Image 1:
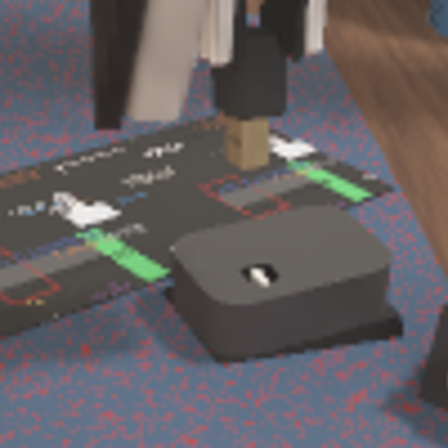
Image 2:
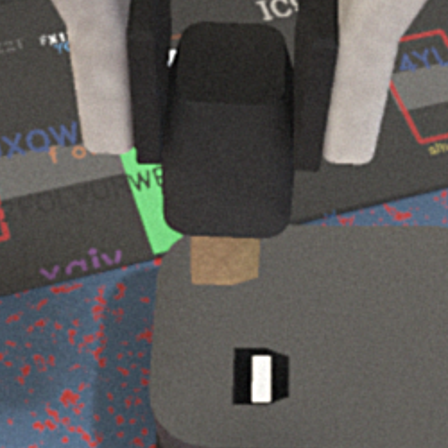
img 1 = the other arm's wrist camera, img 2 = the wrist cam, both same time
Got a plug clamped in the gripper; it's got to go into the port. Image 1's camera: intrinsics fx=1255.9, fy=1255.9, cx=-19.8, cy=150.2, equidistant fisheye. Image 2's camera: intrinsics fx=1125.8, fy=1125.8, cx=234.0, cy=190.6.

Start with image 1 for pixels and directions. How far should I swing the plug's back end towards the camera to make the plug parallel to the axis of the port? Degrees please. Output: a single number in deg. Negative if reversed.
9

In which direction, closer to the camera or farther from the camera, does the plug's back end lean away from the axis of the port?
Farther
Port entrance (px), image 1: (260, 274)
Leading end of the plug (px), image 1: (248, 162)
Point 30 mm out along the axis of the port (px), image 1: (265, 158)
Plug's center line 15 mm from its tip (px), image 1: (249, 96)
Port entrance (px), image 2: (261, 376)
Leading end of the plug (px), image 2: (225, 257)
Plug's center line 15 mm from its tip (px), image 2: (228, 166)
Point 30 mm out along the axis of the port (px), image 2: (256, 263)
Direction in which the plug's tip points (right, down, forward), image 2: [-0.02, 0.67, 0.74]
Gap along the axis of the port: 29.1 mm
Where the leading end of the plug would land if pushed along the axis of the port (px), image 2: (235, 367)
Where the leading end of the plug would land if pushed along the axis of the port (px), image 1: (244, 275)

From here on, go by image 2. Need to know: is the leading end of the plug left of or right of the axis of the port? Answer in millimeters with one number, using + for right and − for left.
-3.4

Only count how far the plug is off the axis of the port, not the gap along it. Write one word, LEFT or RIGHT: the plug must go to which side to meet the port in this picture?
RIGHT
